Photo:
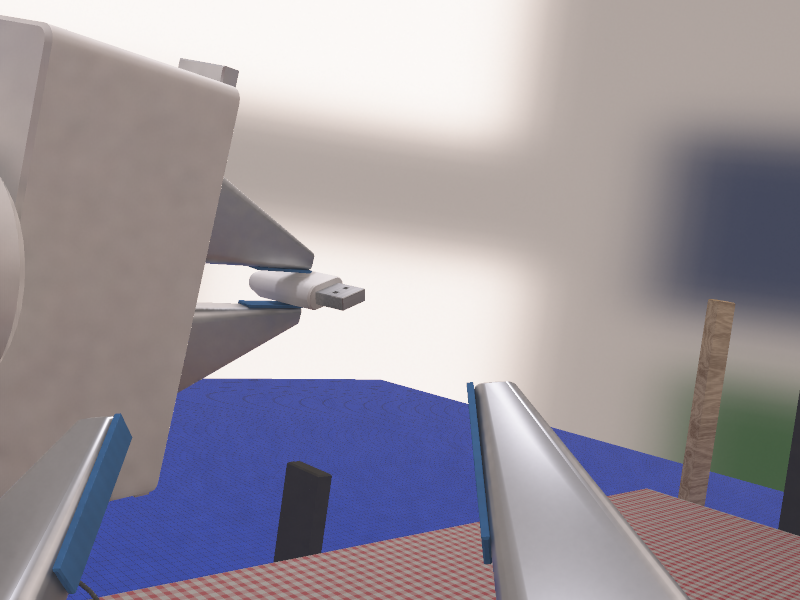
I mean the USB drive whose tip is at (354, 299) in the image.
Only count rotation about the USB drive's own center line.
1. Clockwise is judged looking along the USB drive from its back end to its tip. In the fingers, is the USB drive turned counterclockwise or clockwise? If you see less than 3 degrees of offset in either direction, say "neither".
clockwise
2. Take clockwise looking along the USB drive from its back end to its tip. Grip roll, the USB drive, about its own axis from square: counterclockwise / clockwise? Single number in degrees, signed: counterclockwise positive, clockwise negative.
-18
